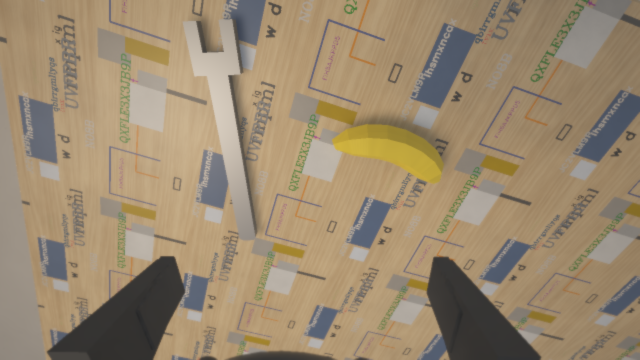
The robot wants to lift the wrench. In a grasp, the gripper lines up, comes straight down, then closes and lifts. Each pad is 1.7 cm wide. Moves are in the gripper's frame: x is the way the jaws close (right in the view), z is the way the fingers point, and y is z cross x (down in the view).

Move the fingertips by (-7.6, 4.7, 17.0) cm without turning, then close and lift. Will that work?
Yes.

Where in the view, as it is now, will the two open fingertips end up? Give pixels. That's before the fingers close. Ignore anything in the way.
(189, 183) and (290, 182)

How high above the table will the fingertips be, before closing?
0.5 cm
